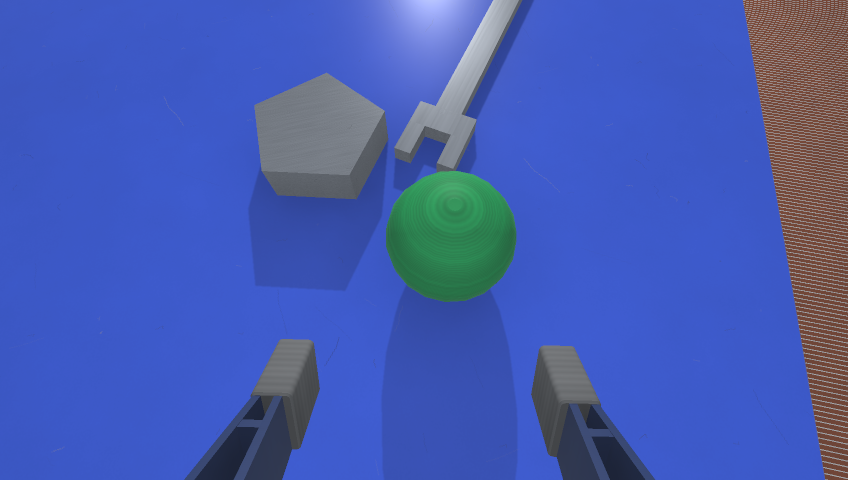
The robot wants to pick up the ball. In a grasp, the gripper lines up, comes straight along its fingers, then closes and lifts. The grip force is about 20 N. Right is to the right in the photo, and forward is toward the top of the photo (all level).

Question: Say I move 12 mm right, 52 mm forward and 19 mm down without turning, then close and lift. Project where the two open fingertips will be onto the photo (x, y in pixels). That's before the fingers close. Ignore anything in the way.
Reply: (371, 236) and (536, 240)

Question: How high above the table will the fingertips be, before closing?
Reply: 32 mm

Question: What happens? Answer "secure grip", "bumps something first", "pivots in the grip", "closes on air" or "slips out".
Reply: secure grip

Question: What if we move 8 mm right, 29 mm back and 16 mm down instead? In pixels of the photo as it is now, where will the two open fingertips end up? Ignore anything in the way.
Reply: (345, 470) and (558, 476)

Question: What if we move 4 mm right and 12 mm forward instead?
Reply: (334, 327) and (543, 332)
